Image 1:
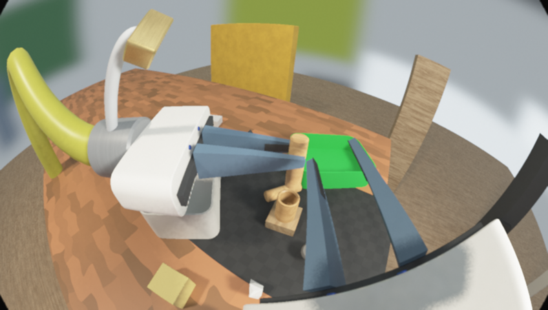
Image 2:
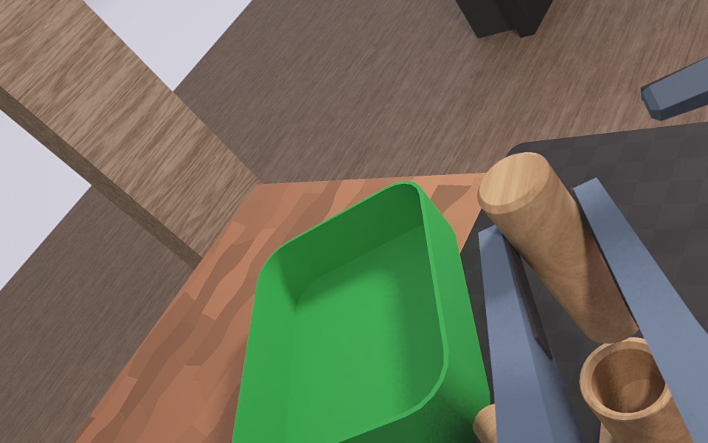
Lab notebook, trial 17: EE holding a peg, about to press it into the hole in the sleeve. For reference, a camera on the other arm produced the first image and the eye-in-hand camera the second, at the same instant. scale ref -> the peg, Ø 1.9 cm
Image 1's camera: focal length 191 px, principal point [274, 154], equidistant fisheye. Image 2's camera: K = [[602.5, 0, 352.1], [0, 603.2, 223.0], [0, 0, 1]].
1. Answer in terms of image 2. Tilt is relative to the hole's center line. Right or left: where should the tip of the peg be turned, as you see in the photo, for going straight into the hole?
left
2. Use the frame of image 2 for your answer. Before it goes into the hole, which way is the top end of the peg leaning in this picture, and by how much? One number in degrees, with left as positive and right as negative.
3°
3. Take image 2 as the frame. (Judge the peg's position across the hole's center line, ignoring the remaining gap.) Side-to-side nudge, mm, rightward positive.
-6.8 mm
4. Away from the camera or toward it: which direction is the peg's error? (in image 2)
Toward the camera.
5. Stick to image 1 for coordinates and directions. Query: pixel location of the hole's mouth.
[288, 197]
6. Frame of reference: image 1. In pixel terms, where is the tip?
[292, 185]
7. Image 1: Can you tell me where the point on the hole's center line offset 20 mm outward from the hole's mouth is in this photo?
[290, 187]
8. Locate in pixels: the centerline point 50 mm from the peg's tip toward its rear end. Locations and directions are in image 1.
[297, 150]
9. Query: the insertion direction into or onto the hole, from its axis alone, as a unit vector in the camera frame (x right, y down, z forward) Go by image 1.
[-0.08, 0.79, 0.61]
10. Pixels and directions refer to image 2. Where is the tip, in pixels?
[613, 317]
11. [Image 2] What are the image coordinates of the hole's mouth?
[625, 377]
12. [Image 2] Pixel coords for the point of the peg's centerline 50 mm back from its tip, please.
[539, 218]
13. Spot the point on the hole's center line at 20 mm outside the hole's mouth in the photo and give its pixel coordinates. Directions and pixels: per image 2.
[604, 345]
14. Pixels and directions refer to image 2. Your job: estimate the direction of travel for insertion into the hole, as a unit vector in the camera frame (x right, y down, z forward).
[0.57, 0.63, 0.53]
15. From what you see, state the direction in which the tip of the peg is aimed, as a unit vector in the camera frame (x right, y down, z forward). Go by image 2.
[0.61, 0.59, 0.53]
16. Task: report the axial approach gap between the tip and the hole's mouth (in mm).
31.7 mm
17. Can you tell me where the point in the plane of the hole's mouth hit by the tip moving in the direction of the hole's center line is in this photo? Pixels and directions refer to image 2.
[646, 370]
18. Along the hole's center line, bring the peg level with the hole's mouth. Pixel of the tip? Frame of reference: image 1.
[289, 201]
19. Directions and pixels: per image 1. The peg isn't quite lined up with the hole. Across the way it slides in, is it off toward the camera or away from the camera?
toward
